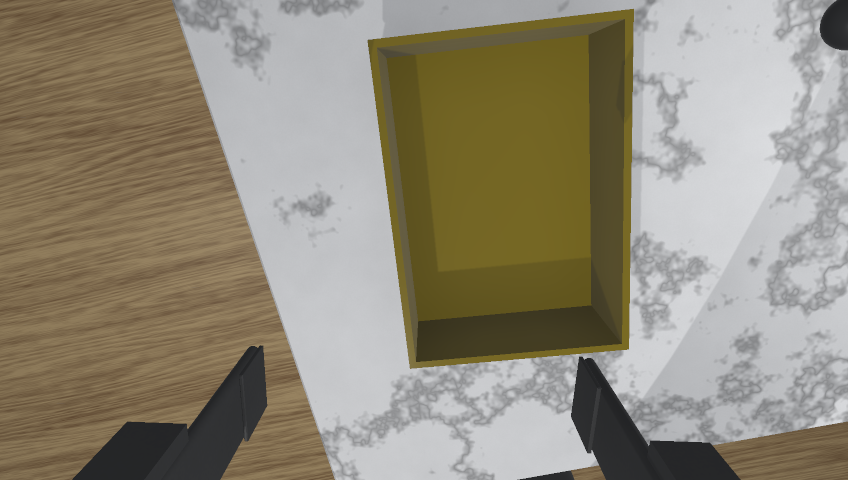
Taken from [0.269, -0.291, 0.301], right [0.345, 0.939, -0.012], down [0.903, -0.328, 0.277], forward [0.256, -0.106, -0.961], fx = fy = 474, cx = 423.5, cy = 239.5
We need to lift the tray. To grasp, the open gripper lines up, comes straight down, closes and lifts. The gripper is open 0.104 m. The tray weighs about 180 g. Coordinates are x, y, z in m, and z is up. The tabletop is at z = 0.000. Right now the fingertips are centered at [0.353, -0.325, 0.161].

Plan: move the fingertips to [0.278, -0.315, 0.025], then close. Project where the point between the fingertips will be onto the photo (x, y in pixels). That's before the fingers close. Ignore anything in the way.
[394, 133]

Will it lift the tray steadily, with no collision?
Yes.
